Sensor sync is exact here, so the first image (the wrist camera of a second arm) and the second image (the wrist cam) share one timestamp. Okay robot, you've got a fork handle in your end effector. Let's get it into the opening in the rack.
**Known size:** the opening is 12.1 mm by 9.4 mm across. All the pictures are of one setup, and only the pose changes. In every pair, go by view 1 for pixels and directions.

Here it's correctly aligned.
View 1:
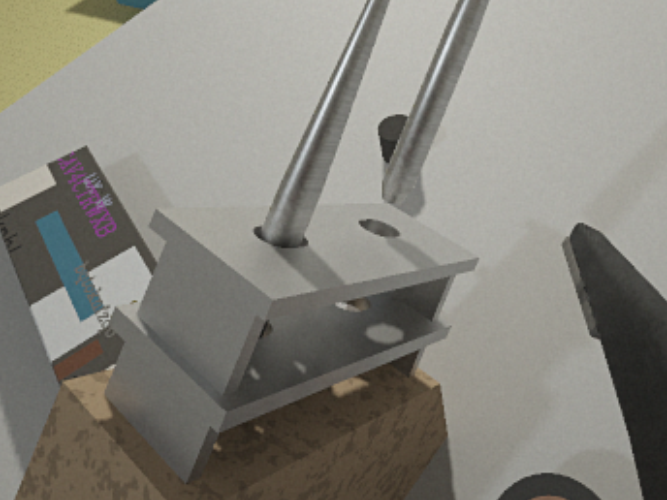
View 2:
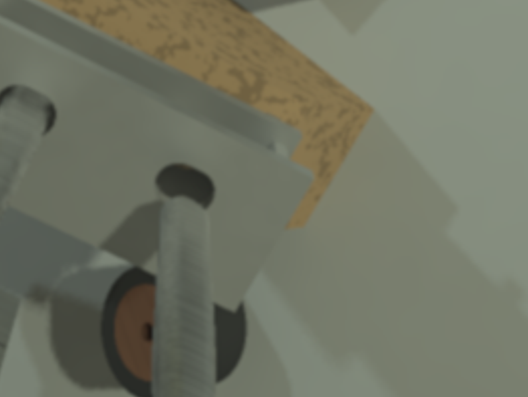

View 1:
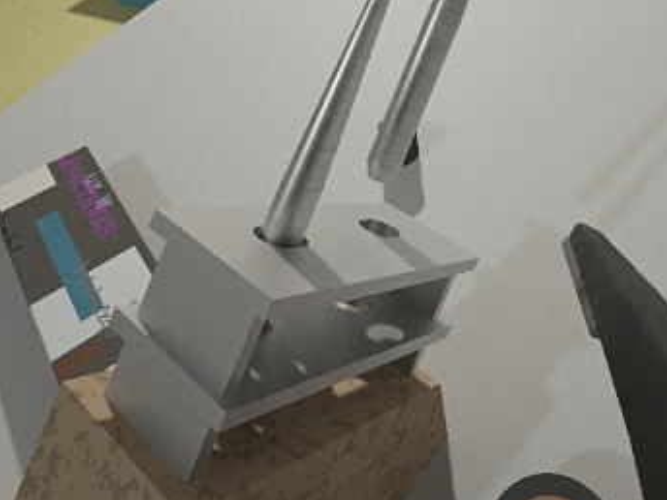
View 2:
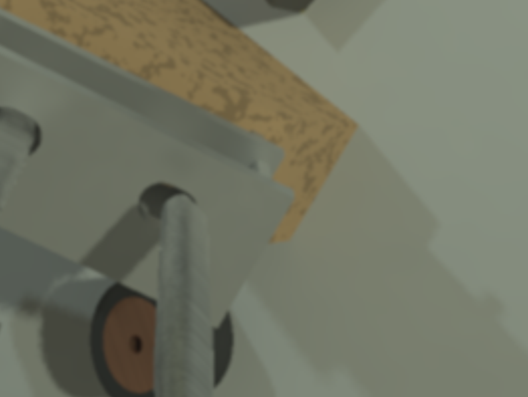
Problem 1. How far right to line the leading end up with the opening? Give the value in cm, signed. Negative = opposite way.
+0.5
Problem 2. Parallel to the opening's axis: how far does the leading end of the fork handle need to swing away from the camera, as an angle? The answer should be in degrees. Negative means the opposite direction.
0
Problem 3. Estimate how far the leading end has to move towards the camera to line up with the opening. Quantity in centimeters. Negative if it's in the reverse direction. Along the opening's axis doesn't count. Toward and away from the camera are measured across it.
+0.4
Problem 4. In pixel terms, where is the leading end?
(377, 179)

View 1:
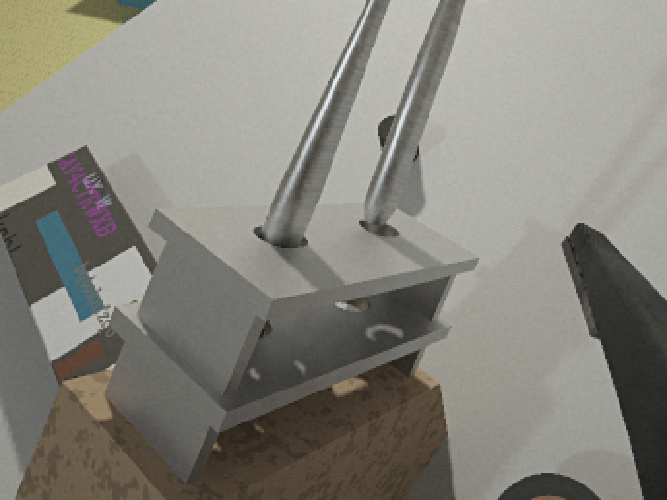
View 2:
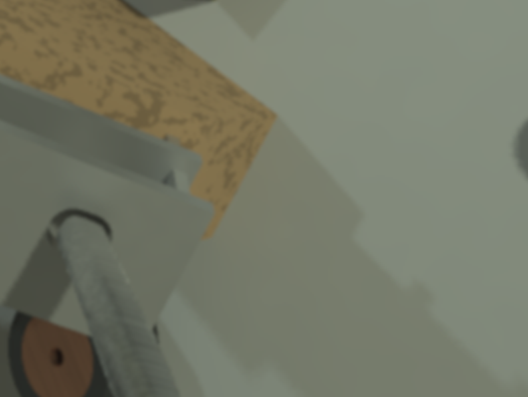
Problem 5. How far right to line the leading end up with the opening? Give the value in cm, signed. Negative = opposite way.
+0.2
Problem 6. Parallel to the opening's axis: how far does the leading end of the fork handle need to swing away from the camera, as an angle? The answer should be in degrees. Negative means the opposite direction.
+12
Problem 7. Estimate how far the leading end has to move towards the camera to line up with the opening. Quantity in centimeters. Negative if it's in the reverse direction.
0.0
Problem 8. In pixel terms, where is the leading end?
(373, 222)

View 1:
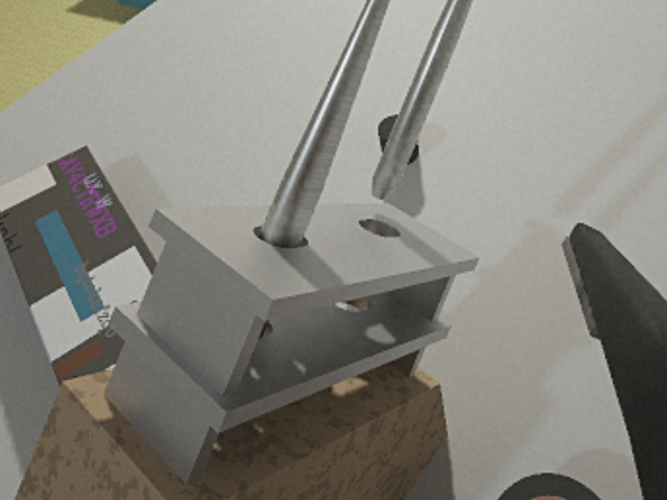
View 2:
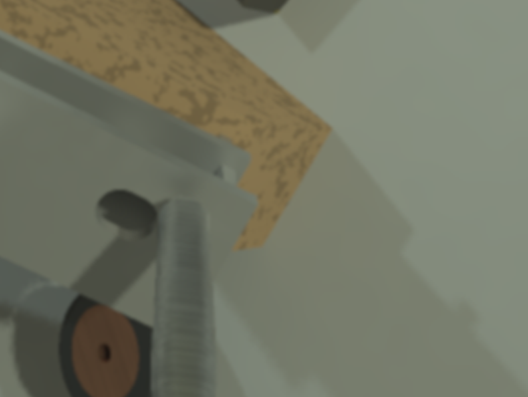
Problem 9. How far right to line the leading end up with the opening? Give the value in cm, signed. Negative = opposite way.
+0.3
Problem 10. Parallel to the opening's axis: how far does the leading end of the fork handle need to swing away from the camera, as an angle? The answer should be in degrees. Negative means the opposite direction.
0
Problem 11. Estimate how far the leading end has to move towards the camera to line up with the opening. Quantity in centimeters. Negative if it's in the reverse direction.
+1.1
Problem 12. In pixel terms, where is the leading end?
(379, 196)

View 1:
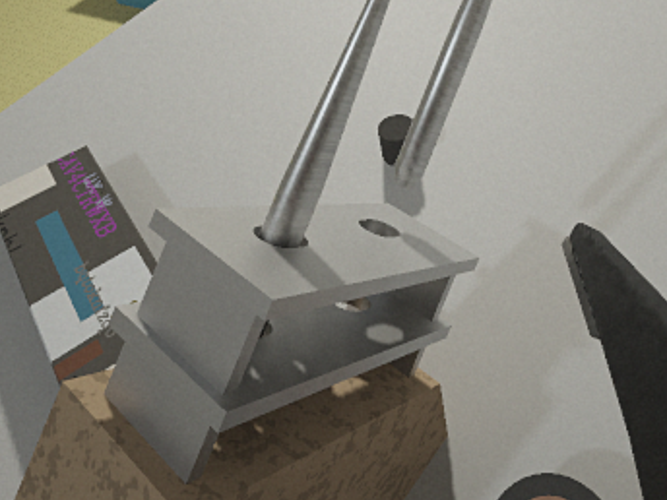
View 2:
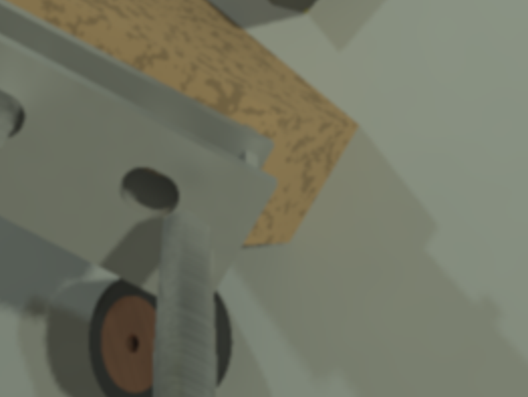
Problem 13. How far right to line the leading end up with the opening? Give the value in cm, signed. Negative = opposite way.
-0.1
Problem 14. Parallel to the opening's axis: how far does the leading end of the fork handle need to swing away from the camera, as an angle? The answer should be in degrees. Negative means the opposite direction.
+3
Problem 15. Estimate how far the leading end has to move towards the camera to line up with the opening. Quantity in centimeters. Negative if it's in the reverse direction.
+0.8
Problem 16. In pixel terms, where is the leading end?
(403, 185)

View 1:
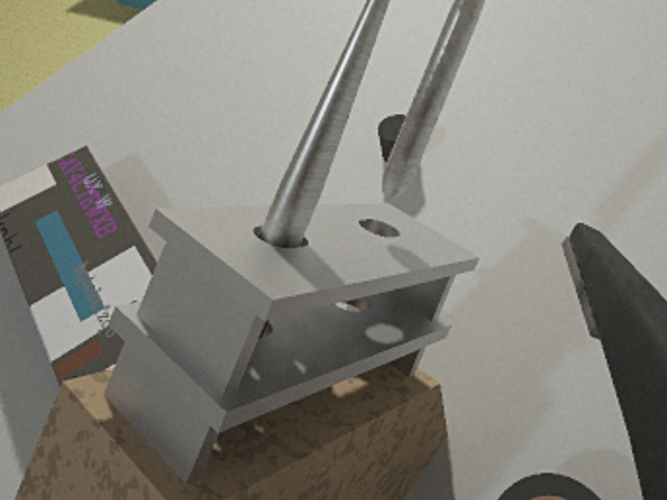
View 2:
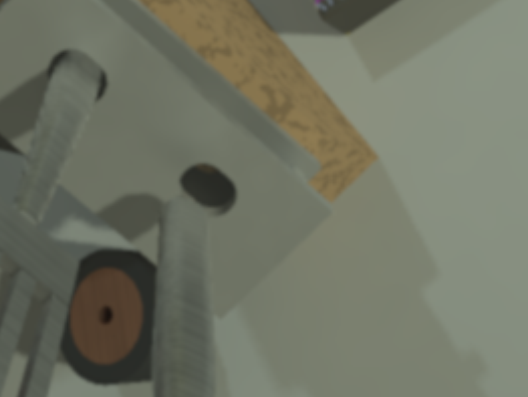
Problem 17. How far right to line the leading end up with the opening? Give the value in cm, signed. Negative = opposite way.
+0.1
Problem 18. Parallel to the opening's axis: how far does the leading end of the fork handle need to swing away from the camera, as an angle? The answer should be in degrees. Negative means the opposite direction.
+1
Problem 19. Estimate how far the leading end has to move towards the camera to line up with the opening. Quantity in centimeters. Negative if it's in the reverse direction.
-0.5
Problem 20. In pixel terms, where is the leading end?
(390, 193)
